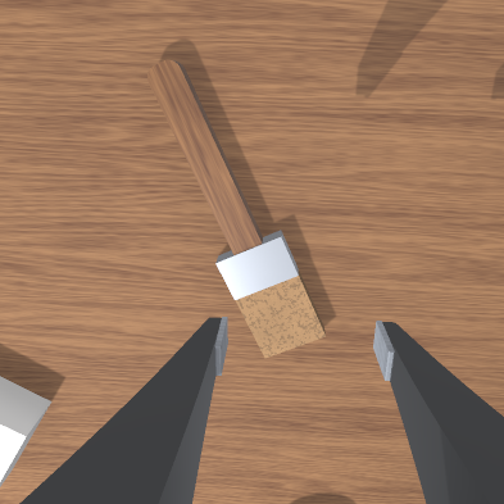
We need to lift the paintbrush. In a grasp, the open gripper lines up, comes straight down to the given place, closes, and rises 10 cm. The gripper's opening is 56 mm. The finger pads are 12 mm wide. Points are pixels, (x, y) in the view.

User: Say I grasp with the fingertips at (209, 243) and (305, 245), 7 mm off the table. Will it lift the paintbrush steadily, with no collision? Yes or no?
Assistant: Yes
